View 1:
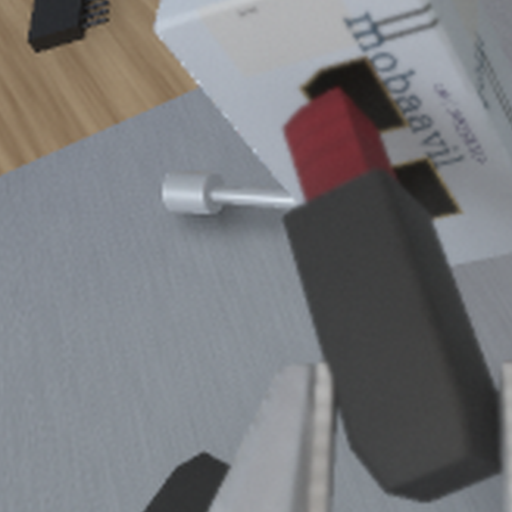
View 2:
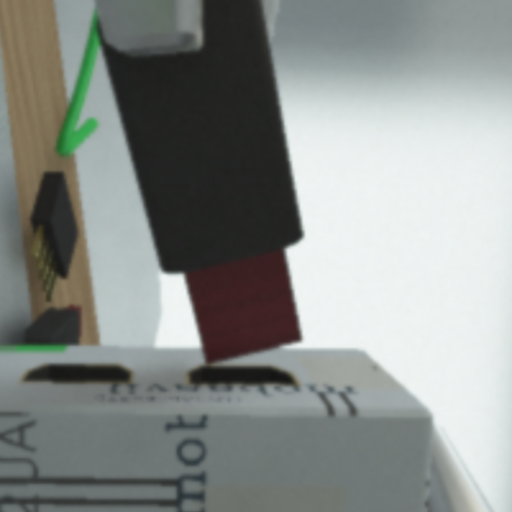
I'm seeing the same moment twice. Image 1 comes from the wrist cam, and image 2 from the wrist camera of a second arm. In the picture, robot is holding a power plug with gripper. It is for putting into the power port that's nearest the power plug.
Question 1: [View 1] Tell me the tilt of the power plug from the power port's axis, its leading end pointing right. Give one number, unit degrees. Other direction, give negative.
-19.8
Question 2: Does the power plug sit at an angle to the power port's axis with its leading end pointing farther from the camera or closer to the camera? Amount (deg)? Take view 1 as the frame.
Closer, 6.1°
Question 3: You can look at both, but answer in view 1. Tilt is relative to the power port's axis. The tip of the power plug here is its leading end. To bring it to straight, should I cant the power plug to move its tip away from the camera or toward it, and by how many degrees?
Tip away from the camera, 6.1°
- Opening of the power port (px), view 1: [352, 102]
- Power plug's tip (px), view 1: [328, 124]
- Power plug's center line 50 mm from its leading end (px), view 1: [436, 445]
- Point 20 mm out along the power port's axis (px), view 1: [343, 208]
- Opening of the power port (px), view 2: [240, 374]
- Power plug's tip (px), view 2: [249, 338]
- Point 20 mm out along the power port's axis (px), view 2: [244, 240]
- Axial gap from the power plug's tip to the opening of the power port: 4.9 mm
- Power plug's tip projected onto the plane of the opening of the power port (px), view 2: [248, 370]
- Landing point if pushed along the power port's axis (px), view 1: [330, 99]
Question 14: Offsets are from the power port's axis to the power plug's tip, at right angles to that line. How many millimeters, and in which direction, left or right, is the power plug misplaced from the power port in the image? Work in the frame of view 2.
1.3 mm, right
